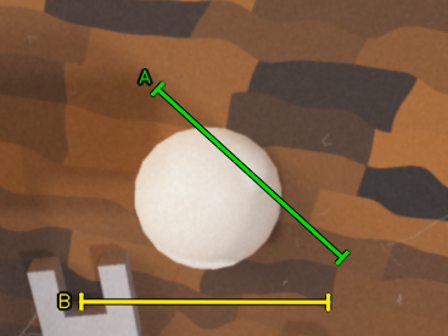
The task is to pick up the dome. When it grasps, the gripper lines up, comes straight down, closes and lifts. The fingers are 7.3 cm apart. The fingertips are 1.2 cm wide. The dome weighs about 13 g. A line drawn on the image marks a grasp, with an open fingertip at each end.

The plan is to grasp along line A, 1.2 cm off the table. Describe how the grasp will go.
It slips out of the fingers as they lift.
